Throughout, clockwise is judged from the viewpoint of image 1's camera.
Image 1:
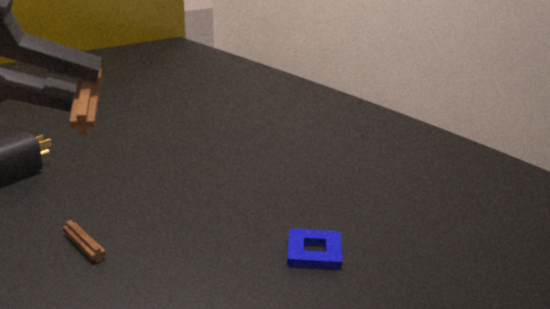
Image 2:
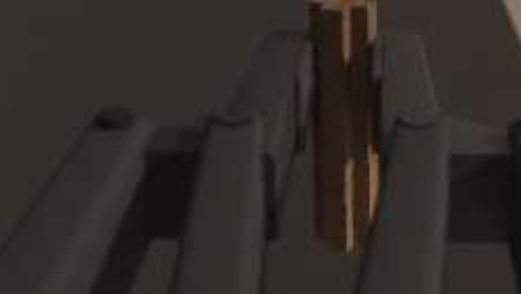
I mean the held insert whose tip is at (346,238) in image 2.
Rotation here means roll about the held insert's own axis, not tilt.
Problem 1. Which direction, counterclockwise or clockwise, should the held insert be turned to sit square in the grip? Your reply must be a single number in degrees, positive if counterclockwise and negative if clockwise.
-18.6

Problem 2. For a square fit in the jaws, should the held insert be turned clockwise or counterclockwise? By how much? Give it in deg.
clockwise, 18.6 deg

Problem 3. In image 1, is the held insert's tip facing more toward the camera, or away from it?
toward
